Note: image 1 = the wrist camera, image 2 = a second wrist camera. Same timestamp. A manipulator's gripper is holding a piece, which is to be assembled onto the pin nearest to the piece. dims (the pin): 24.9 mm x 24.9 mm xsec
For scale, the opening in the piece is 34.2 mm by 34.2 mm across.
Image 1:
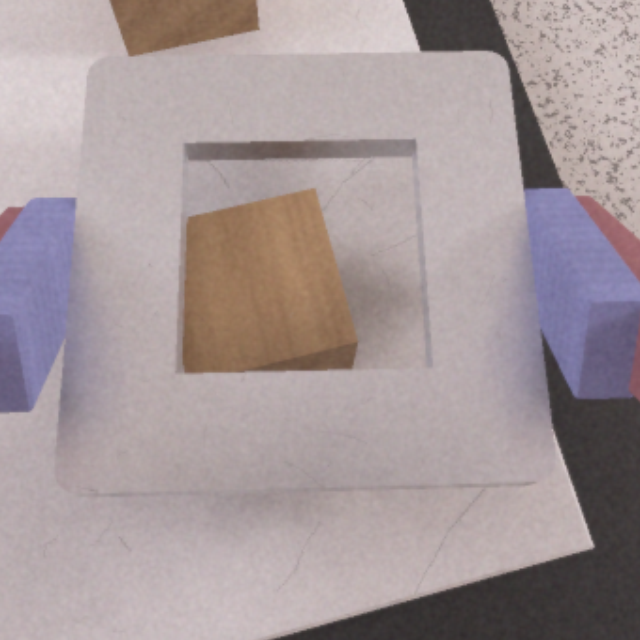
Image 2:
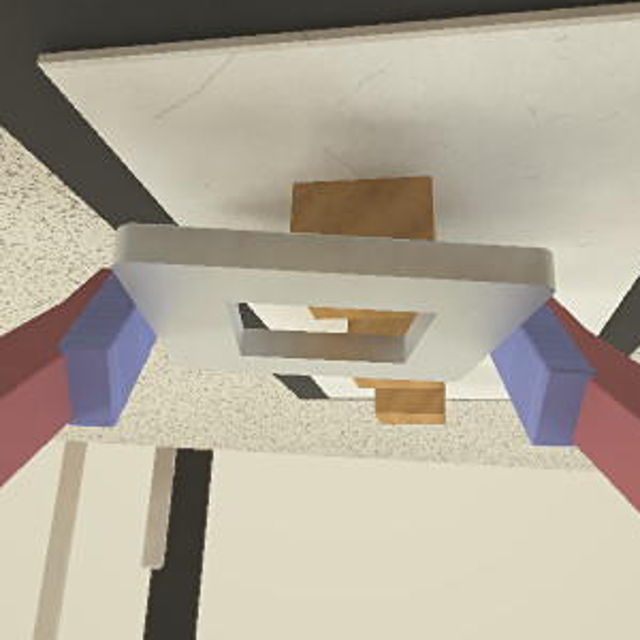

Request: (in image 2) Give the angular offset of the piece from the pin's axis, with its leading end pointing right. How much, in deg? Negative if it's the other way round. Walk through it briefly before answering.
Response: Leading end at (328, 306)
10 mm back along its center line: (326, 357)
If it were straight, that would be at (326, 357)
The difference has a component of 0.0 px right
At about 5.47 px/mm, that's 0.0 / 5.47 = 0.0 mm
Its back end leans asin(0.0 / 10) = 0° that way
Answer: 0

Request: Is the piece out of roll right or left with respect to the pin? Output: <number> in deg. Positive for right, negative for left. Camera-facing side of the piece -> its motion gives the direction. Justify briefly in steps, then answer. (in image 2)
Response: Across its leading end, its midline runs from (155, 297) to (496, 315)
Matched to the pin, that would run from (166, 309) to (503, 302)
So it's rolled about 13° right
Answer: 13

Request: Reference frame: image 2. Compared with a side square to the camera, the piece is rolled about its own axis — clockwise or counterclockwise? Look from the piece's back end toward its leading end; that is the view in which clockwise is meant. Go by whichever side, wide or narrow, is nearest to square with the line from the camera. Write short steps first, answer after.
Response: Across its leading end, its midline runs from (155, 297) to (496, 315)
Square to the camera, that would run from (157, 299) to (498, 313)
So it's rolled about 2° clockwise
Answer: clockwise

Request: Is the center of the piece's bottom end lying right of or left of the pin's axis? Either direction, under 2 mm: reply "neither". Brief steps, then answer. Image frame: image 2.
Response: Leading end at (328, 306), pin at (368, 297)
Gap along the axis ≈ 1.3 mm
Pushed straight on, it lands at (328, 299)
Its miss has a component of 39.1 px left
Scale that way ≈ 5.34 px/mm
Offset = 39.1 / 5.34 = 7.3 mm
Answer: left

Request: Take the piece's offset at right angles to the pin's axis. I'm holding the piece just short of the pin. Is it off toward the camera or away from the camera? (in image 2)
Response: It's off away from the camera.

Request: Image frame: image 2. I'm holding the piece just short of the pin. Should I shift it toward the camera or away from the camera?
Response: I should shift it toward the camera.

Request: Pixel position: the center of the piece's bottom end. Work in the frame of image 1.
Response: (302, 264)

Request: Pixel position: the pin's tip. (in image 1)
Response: (253, 281)

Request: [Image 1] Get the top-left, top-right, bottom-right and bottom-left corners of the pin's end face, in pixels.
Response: (154, 224), (315, 187), (358, 341), (186, 384)

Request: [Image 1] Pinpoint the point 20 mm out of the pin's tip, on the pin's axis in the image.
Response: (244, 232)

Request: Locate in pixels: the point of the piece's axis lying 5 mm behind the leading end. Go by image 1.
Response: (302, 252)

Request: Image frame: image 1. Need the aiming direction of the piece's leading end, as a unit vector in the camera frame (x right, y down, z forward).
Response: [-0.01, 0.37, 0.93]

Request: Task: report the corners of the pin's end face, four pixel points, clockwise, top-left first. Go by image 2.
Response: (287, 275), (433, 271), (437, 317), (315, 319)

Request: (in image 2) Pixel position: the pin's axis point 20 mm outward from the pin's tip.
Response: (365, 404)

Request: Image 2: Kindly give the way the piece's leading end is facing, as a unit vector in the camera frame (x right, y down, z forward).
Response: [0.03, -0.94, 0.33]

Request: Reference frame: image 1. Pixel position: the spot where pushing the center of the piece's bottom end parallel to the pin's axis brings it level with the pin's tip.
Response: (302, 267)

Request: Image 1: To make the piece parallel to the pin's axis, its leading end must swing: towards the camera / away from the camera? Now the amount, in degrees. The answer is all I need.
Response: 0°
